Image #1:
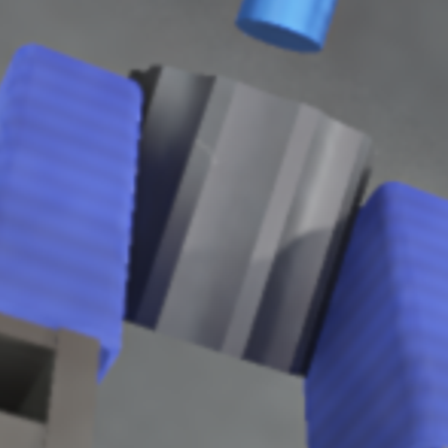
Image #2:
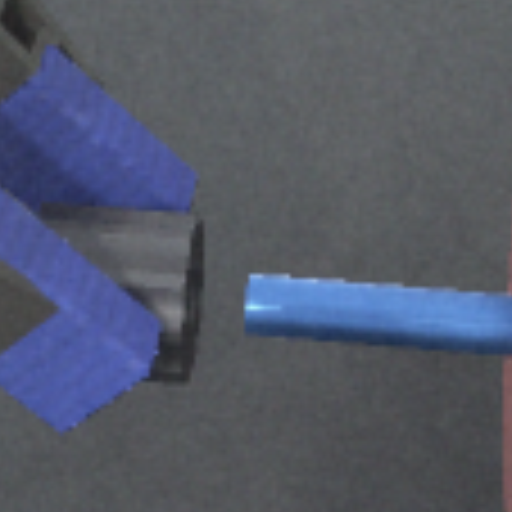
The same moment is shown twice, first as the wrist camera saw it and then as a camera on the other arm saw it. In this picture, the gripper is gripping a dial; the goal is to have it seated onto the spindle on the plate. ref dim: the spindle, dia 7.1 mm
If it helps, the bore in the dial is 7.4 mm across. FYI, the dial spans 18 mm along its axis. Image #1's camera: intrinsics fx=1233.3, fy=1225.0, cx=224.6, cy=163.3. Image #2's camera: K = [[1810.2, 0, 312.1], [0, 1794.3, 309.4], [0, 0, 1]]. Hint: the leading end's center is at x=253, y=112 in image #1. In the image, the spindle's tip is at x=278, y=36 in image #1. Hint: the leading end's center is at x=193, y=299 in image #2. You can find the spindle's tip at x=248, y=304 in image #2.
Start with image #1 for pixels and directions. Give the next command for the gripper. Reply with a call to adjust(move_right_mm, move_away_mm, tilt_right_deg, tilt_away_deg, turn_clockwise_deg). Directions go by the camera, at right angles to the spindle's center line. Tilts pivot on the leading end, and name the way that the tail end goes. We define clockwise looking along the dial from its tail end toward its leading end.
adjust(0.0, 0.1, 0, 0, 0)
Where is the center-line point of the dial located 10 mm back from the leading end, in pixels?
x=214, y=234
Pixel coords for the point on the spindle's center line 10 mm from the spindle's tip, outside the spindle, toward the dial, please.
x=239, y=155
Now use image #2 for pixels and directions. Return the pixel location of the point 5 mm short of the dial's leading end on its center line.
x=150, y=296
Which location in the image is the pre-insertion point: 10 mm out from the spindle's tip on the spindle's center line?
x=163, y=297
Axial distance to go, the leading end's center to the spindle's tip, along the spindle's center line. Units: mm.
6.4 mm
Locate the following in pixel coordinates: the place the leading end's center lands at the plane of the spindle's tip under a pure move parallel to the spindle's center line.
x=248, y=304
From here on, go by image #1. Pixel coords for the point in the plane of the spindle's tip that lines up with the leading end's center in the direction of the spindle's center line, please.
x=278, y=36
